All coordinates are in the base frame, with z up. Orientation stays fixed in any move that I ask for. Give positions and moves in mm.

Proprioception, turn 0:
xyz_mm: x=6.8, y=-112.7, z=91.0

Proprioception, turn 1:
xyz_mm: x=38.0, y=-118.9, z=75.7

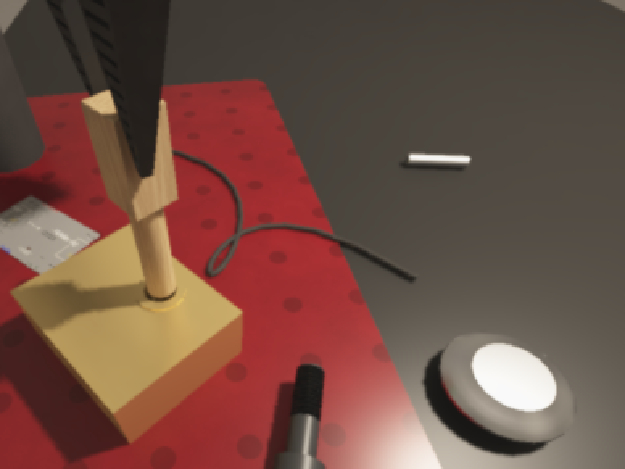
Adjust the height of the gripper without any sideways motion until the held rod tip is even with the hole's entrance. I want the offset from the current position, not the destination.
x=0.0, y=0.0, z=-0.2

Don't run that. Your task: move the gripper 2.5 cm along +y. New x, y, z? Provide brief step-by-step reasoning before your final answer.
Now at x=38.0, y=-118.9, z=75.7
Move by x=0.0, y=25.0, z=0.0
x: 38.0 + 0.0 = 38.0
y: -118.9 + 25.0 = -93.9
z: 75.7 + 0.0 = 75.7
Final answer: x=38.0, y=-93.9, z=75.7

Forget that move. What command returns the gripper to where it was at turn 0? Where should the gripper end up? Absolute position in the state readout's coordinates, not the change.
x=6.8, y=-112.7, z=91.0
